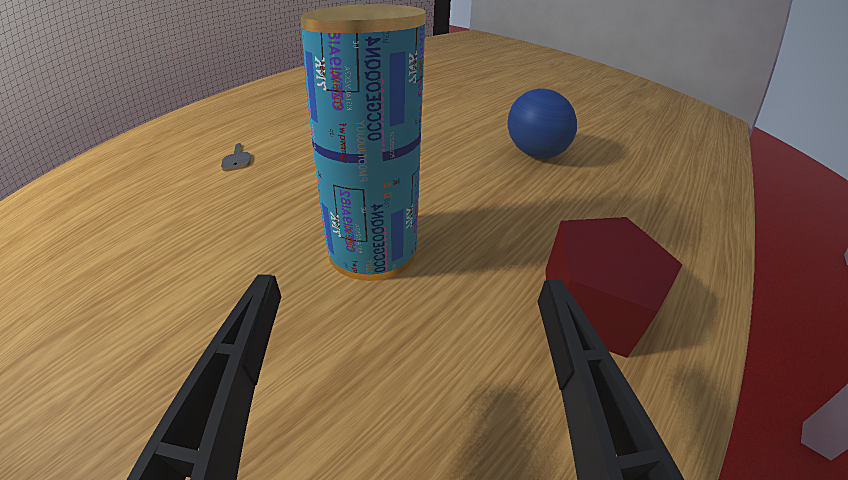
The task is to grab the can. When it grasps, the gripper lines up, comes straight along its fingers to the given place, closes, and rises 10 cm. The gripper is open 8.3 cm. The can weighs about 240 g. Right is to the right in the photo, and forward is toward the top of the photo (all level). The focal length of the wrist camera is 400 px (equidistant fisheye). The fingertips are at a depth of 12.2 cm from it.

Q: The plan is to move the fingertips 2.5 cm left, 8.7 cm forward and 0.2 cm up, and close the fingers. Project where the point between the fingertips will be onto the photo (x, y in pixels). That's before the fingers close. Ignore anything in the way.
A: (362, 149)

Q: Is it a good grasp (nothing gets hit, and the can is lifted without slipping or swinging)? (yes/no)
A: yes

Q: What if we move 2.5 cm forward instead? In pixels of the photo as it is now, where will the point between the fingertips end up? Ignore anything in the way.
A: (411, 237)

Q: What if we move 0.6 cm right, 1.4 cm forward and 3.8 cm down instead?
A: (423, 329)

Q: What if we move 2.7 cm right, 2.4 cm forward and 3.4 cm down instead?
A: (475, 305)

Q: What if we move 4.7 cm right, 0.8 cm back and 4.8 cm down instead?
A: (527, 387)

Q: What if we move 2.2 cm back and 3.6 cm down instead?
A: (407, 409)

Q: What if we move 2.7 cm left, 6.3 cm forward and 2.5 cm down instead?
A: (355, 225)

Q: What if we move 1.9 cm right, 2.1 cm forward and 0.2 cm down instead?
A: (464, 251)

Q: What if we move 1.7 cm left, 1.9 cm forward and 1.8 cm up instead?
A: (358, 203)
